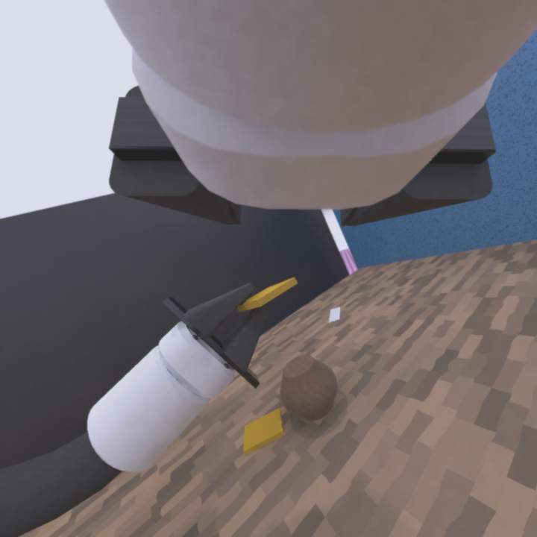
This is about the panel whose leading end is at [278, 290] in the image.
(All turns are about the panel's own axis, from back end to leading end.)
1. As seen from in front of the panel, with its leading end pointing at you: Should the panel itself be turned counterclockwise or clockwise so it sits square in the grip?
counterclockwise
